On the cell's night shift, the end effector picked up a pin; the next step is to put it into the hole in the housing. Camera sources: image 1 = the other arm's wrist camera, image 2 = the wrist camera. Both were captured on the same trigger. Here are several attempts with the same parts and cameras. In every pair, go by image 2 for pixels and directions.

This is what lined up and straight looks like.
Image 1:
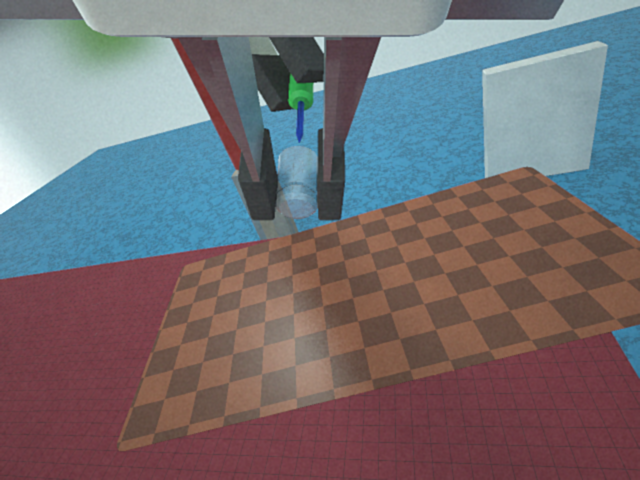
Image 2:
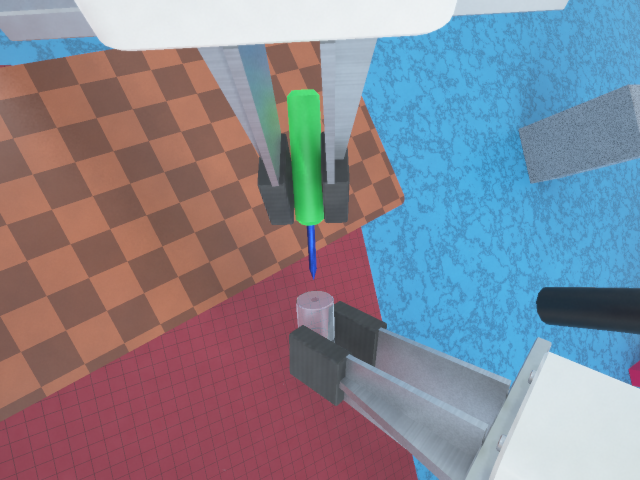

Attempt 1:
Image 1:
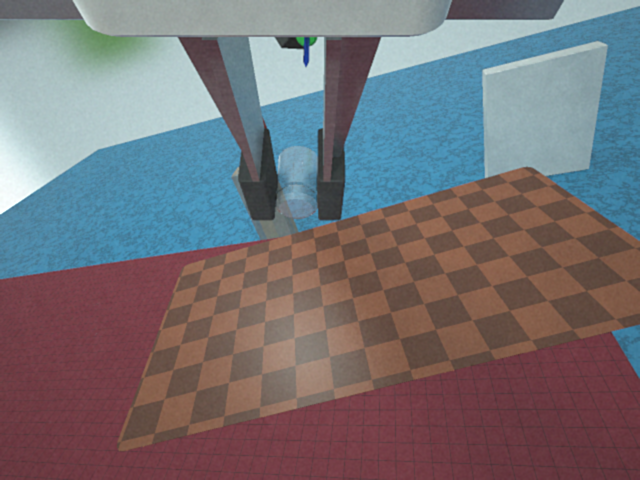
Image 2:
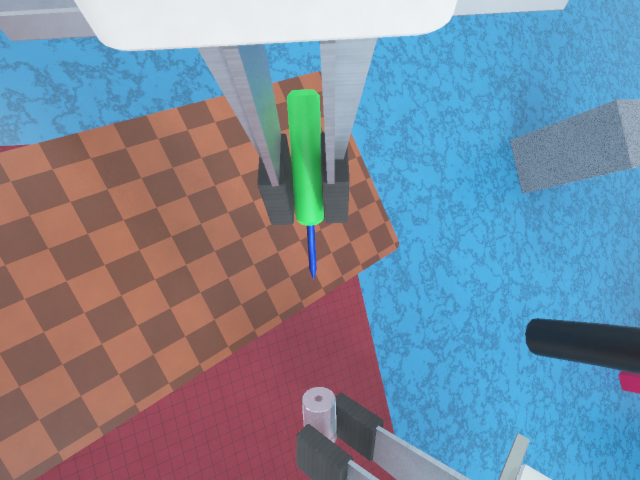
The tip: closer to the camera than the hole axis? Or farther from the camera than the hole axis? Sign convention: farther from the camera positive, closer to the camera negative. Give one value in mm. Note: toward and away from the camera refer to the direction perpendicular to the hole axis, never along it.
1.6

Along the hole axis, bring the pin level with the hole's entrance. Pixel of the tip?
(320, 396)

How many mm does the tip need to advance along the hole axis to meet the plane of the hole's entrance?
66.7 mm

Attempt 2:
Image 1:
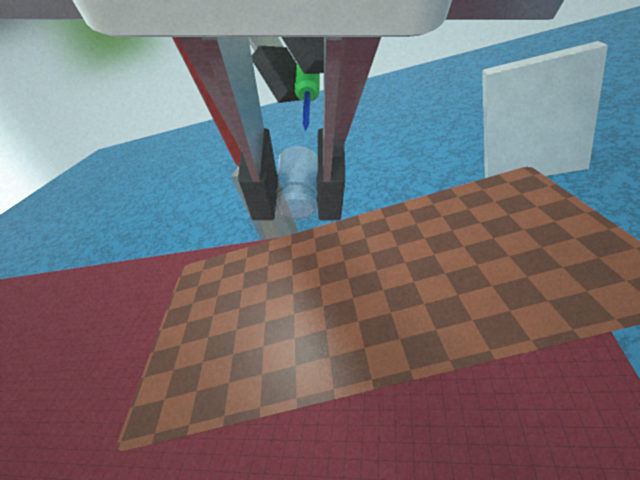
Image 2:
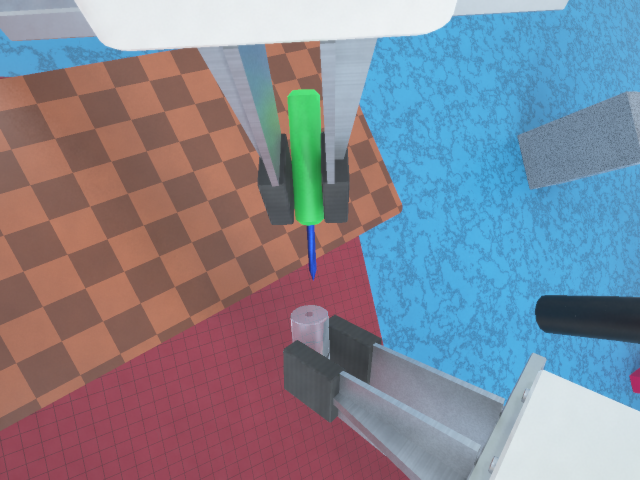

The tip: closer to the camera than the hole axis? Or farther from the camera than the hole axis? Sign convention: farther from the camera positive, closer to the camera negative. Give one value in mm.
1.1

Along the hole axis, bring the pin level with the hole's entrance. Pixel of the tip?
(315, 312)

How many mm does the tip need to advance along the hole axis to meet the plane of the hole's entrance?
16.5 mm
